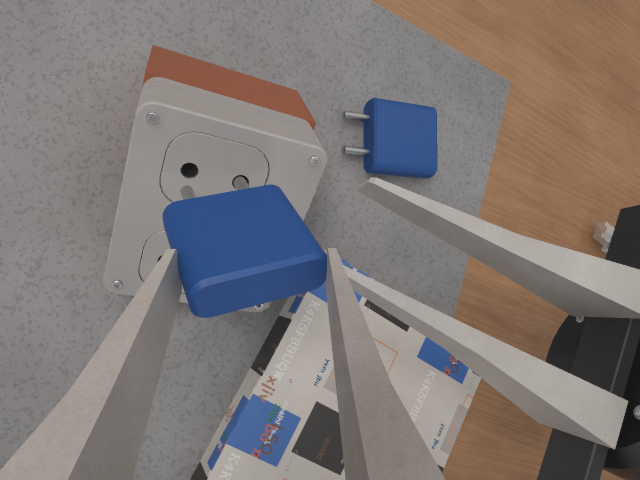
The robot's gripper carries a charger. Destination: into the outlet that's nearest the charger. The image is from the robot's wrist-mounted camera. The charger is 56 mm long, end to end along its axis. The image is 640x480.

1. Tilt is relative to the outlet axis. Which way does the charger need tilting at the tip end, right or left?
Right
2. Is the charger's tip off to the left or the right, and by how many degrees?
The left, 12°
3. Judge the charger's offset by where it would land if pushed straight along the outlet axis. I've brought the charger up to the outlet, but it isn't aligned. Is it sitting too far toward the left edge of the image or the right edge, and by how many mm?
The left edge, 1.1 mm
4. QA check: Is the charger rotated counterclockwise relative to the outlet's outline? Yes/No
Yes
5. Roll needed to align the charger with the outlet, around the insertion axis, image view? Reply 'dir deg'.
cw 19
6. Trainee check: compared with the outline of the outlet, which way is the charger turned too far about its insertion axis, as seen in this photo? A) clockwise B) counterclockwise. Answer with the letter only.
B
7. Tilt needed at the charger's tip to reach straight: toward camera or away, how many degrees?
Away, 5°
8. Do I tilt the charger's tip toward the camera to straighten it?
No.
